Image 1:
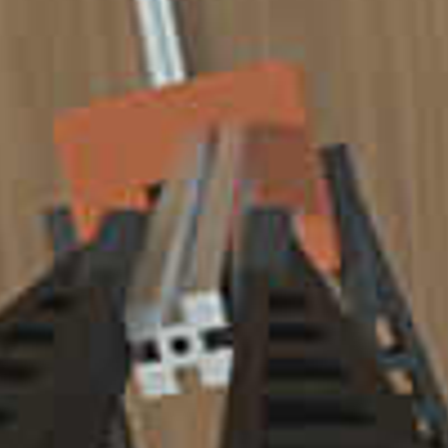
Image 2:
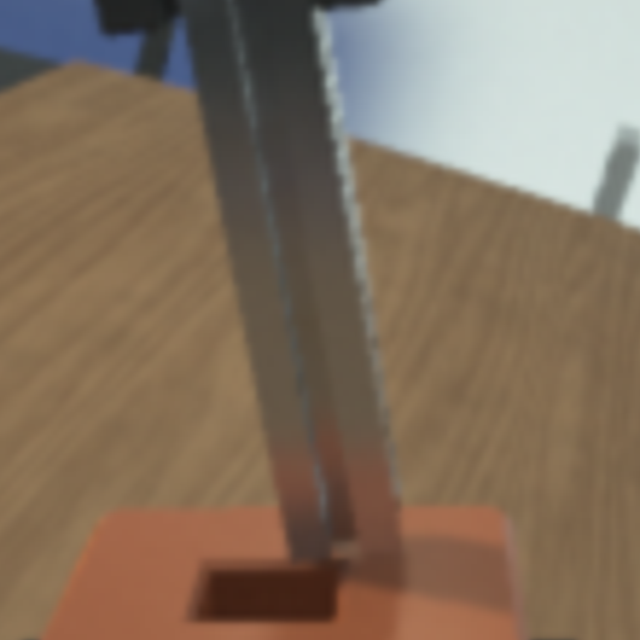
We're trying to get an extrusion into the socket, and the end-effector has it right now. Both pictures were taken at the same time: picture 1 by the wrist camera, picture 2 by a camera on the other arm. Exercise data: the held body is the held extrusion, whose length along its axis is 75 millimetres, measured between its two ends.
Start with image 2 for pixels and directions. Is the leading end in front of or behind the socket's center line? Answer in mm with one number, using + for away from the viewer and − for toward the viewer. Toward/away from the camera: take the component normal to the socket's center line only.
8.0
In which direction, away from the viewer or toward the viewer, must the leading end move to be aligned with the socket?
toward
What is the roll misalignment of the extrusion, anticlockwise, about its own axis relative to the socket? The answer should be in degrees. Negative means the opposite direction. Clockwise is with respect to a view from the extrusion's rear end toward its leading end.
0
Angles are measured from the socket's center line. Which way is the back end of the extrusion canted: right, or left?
It's canted left.
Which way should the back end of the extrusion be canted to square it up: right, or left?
It should be canted right.
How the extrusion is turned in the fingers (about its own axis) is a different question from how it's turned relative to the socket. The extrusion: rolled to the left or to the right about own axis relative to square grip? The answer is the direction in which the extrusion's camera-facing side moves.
right
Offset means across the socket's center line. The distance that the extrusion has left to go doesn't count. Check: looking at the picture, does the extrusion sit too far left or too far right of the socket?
Too far right
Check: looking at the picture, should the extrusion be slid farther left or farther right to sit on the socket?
Farther left
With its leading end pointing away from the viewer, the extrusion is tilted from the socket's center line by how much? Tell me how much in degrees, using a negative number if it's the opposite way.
8
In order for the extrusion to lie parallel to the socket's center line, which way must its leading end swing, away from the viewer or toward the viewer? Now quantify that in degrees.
8 degrees toward
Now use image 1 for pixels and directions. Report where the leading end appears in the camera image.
(220, 156)
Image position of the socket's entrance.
(191, 216)
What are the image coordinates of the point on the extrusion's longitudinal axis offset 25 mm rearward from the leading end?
(210, 202)
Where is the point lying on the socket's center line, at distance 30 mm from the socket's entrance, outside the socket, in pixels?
(195, 244)
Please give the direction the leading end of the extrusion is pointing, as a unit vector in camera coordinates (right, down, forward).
[0.01, -0.34, 0.94]
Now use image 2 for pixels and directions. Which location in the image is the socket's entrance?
(269, 588)
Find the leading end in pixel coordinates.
(347, 528)
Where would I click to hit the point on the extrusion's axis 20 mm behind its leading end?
(311, 327)
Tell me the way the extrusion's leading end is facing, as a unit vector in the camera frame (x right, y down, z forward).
[0.13, 0.79, 0.59]
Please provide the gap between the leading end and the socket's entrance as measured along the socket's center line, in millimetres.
2.2
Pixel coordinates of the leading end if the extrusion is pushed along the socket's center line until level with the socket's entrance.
(348, 550)
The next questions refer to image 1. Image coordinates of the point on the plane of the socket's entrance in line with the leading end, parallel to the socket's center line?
(220, 155)
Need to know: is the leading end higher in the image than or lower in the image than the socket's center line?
higher
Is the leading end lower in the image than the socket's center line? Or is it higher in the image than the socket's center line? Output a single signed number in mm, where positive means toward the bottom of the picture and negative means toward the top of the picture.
-9.7
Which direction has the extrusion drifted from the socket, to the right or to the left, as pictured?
It has drifted to the right.
